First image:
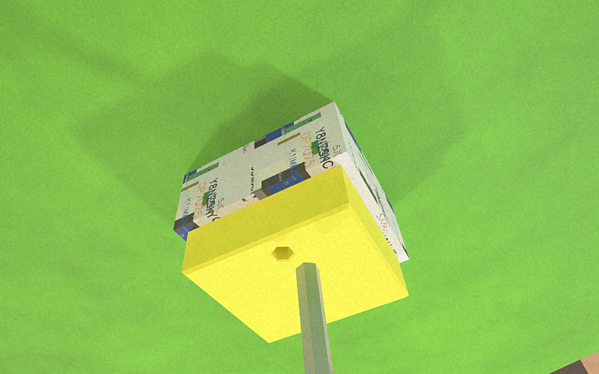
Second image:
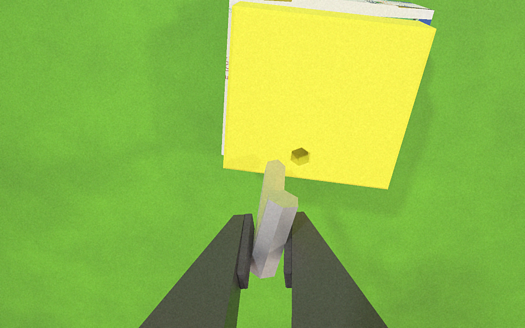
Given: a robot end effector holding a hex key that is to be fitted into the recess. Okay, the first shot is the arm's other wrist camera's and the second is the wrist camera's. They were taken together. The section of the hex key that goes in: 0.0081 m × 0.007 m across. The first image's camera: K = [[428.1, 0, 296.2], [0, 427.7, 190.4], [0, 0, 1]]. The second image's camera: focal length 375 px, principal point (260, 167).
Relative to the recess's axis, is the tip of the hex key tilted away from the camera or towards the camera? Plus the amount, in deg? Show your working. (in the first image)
Tip at (307, 267)
30 mm back along its center line: (317, 355)
If it were straight, that would be at (315, 353)
The difference has a component of 1.7 px away from the camera
At about 1.71 px/mm, that's 1.7 / 1.71 = 1.0 mm
Its tail end leans asin(1.0 / 30) = 2° that way, so its tip points towards the camera
Answer: towards, 2°
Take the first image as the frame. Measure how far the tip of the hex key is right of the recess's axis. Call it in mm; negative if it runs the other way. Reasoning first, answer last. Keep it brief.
Tip at (307, 267), recess at (282, 254)
Gap along the axis ≈ 10.3 mm
Pushed straight in, it lands at (304, 244)
Its miss has a component of 22.9 px right
Scale that way ≈ 2.82 px/mm
Offset = 22.9 / 2.82 = 8.1 mm
Answer: +8.1
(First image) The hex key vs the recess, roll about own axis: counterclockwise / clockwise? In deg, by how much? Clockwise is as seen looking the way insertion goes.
clockwise, 8°
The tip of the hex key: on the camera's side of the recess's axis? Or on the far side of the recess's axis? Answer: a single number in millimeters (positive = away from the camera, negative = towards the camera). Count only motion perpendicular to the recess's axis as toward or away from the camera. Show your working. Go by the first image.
The first image: tip at (307, 267), recess at (282, 254)
The second image: tip at (275, 168), recess at (300, 157)
Let g be the gap along the axis, d the offset away from the first image's camera, and s the offset to the right in the first image
s ≈ 8.1 mm
In the first image it looks 4.9 mm out along the axis: 0.77 g + 0.64 d - 0.02 s = 4.9
In the second image it looks 3.9 mm out along the axis: 0.45 g - 0.74 d - 0.5 s = 3.9
Solving: g = 10.3 mm, d = -4.5 mm
Answer: -4.5
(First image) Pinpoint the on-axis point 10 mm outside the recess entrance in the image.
(283, 277)
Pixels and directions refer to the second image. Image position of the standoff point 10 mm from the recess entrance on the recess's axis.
(300, 169)
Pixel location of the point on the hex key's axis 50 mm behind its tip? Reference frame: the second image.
(265, 255)
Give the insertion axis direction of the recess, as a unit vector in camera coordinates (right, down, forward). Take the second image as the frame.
[0.09, -0.47, 0.88]
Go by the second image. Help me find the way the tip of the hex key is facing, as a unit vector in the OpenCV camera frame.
[0.09, -0.44, 0.89]
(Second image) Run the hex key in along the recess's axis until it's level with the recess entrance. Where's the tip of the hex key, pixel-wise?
(276, 155)
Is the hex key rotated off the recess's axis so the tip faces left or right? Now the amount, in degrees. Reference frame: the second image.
0°
